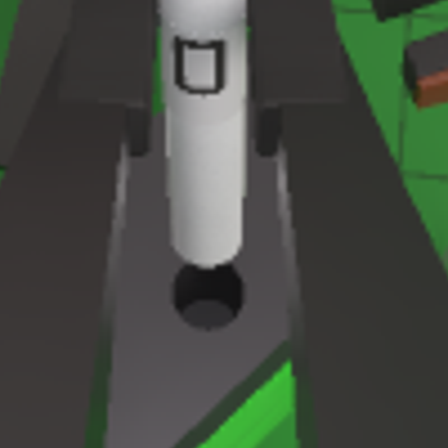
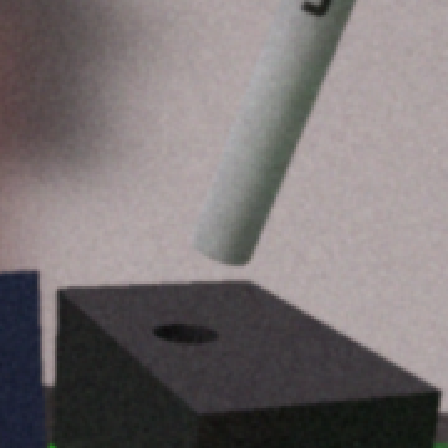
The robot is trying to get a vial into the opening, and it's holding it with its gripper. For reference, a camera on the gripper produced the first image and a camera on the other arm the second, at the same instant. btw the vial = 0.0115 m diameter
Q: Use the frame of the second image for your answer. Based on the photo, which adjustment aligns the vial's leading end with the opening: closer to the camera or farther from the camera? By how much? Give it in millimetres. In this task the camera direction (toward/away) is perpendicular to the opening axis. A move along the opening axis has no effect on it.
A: 1.1 mm farther

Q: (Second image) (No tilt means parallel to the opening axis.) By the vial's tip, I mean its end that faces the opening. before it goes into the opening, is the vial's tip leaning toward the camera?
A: no

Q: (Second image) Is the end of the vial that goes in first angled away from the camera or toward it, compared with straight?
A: away

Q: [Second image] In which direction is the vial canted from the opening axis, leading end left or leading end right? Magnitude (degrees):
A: 16° left
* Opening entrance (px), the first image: (208, 292)
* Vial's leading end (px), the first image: (206, 237)
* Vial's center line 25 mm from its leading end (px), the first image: (205, 144)
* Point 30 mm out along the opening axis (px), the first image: (209, 245)
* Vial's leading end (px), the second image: (219, 253)
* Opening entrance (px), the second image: (186, 333)
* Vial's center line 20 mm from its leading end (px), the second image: (260, 148)
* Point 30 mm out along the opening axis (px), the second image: (197, 170)
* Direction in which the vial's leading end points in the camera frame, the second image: [-0.35, 0.85, 0.39]
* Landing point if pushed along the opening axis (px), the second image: (212, 337)
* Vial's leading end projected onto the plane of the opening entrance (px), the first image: (206, 262)

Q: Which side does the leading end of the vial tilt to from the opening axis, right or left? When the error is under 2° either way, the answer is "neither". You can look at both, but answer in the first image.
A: neither

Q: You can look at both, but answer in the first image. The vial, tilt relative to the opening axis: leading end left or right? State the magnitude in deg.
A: 1° right
